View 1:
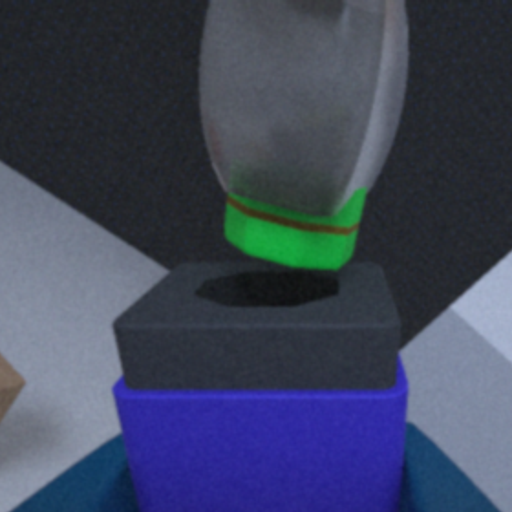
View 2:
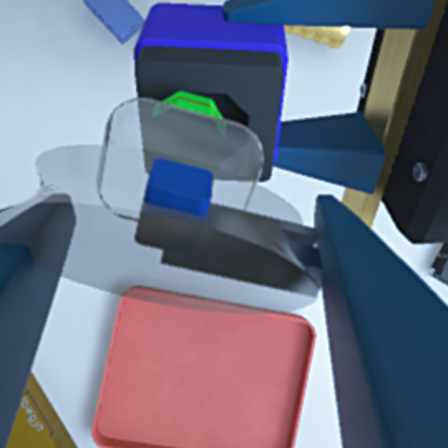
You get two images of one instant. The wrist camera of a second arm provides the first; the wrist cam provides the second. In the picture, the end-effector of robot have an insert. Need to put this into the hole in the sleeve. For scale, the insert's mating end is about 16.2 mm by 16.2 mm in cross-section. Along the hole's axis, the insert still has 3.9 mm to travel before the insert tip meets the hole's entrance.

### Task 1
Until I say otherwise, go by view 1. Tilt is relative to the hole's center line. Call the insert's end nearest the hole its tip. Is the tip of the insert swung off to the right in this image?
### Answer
No.
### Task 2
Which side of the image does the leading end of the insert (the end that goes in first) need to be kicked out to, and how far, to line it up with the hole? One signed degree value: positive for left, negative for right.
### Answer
-12°
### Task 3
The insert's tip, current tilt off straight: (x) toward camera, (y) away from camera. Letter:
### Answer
y
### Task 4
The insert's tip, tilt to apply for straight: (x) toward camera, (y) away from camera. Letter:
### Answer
x
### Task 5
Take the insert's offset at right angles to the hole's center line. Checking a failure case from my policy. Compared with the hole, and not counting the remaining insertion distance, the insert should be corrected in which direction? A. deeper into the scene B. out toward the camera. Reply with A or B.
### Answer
B
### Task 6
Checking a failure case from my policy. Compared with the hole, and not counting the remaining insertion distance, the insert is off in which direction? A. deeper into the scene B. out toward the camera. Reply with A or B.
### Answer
A
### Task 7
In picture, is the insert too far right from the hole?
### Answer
Yes
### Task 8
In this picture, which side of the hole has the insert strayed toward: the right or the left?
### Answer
It has strayed toward the right.
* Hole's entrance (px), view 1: (269, 287)
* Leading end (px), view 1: (288, 250)
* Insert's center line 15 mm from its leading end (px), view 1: (308, 126)
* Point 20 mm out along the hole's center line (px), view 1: (258, 111)
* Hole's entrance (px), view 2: (208, 128)
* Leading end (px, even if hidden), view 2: (187, 128)
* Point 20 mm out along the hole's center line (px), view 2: (202, 184)
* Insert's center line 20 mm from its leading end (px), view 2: (179, 168)
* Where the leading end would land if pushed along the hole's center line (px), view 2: (189, 118)
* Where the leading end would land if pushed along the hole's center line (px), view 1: (289, 279)
